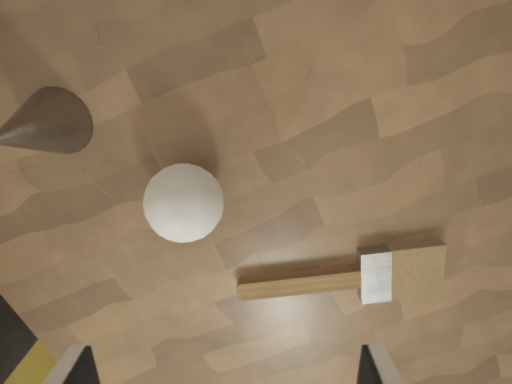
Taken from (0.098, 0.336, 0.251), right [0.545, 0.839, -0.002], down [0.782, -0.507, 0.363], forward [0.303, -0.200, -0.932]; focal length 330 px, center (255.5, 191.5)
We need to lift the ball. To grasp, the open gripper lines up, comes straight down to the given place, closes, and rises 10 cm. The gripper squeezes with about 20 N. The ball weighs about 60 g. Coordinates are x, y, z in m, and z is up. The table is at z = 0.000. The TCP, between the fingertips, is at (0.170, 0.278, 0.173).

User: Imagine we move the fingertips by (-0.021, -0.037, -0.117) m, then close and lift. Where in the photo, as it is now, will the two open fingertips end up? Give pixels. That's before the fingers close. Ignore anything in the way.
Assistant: (112, 217) and (240, 216)

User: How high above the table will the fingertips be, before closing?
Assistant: 0.056 m

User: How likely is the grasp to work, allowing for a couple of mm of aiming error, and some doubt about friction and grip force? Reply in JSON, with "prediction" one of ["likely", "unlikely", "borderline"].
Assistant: {"prediction": "unlikely"}

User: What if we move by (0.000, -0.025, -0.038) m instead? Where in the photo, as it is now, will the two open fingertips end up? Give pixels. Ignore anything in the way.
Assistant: (93, 317) and (282, 317)

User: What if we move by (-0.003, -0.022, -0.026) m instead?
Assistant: (79, 330) and (287, 330)

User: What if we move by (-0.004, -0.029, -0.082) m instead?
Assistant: (119, 259) and (267, 258)
